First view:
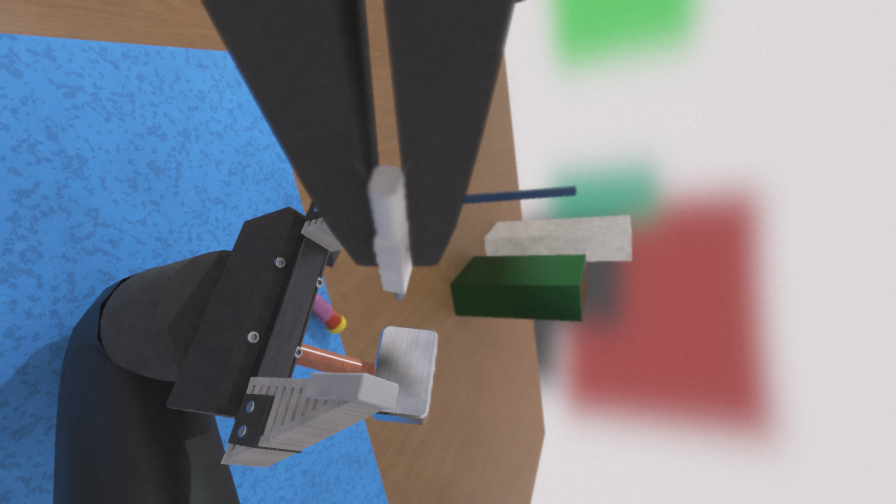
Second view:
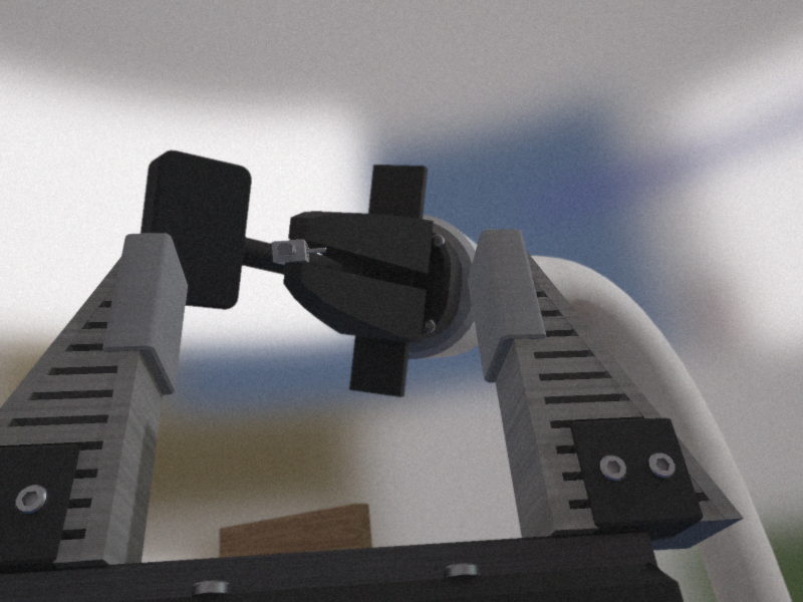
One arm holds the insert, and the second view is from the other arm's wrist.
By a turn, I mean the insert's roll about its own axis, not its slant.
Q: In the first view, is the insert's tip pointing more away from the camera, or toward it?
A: Away
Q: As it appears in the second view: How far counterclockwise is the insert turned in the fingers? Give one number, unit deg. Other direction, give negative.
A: 10.6
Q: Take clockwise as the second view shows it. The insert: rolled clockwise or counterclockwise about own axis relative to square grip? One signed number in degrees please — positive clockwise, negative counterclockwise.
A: -10.6
